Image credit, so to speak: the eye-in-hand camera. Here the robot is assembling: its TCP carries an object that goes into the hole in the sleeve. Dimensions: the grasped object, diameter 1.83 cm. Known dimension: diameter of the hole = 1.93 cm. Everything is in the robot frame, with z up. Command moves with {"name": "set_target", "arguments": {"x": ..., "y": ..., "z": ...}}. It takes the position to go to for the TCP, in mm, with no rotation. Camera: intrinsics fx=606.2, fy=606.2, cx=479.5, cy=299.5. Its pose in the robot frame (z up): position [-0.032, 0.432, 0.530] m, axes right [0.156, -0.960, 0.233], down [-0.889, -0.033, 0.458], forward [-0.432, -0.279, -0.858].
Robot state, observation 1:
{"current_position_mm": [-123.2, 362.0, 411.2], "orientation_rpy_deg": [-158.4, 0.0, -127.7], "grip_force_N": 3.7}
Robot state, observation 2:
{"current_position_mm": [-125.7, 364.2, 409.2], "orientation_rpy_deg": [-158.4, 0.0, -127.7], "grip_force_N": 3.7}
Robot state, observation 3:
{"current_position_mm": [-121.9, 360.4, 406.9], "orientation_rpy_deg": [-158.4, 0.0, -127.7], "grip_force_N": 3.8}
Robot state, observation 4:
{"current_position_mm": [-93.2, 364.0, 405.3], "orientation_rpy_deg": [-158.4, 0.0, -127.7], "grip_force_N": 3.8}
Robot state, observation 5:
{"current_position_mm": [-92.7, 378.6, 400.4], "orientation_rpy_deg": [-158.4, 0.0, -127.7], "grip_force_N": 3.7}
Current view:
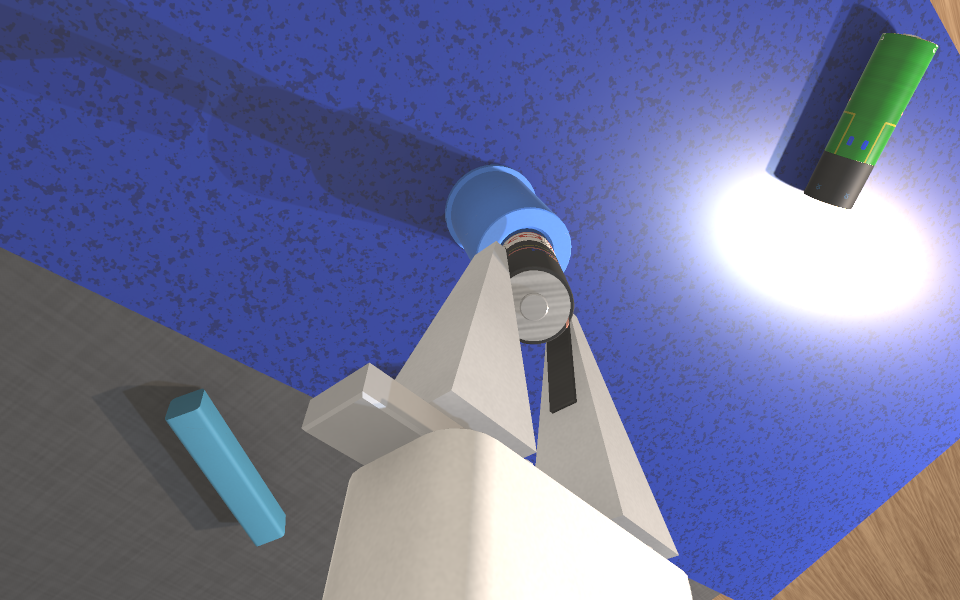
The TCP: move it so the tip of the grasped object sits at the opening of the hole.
{"name": "set_target", "arguments": {"x": -95.2, "y": 375.8, "z": 390.9}}
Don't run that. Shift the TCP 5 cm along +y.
{"name": "set_target", "arguments": {"x": -92.7, "y": 428.6, "z": 400.4}}
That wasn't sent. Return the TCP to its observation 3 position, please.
{"name": "set_target", "arguments": {"x": -121.9, "y": 360.4, "z": 406.9}}
